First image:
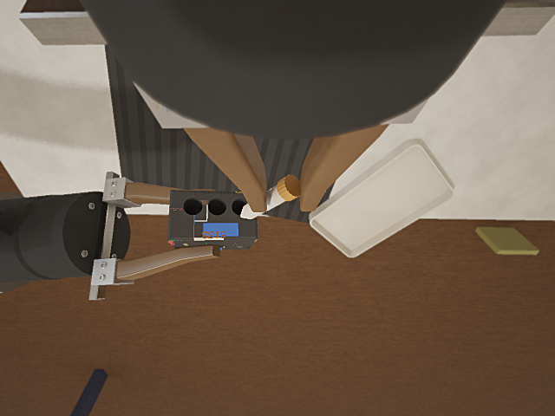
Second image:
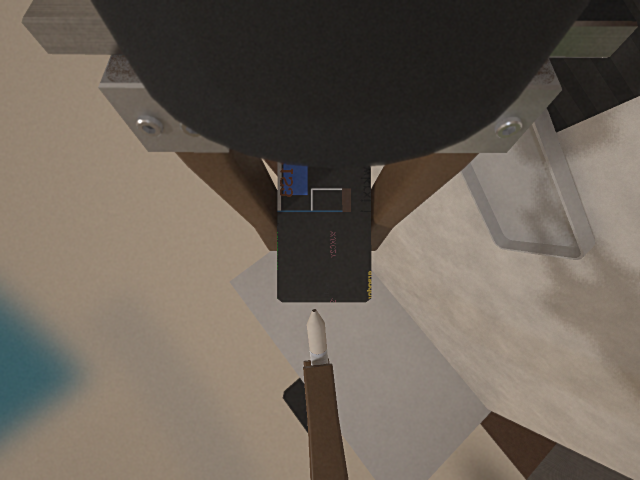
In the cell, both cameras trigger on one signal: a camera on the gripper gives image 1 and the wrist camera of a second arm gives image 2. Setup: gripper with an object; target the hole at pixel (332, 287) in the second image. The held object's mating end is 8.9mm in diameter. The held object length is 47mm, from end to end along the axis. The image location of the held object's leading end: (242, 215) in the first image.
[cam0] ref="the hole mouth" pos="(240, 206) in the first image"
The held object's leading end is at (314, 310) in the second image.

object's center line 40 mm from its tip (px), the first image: (284, 191)
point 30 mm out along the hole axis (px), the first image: (245, 191)
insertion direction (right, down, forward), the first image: [-0.22, 0.28, 0.93]
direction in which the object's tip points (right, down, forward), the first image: [-0.61, 0.32, 0.72]
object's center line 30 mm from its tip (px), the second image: (319, 358)
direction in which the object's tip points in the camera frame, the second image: [-0.08, -0.92, -0.39]
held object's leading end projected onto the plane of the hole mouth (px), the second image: (314, 287)
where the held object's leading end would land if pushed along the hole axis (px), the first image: (240, 220)
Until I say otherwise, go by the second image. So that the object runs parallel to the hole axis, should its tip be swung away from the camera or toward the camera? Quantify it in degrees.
away, 25.2°
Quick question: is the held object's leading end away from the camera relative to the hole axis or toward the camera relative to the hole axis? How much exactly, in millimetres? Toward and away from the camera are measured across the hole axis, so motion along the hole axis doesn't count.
toward, 1 mm
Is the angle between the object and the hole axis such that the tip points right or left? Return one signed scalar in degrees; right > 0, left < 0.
-4.1
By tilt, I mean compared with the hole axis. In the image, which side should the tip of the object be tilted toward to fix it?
Right
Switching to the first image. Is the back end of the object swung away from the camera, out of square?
Yes
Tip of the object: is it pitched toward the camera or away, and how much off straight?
Toward, 13.6°
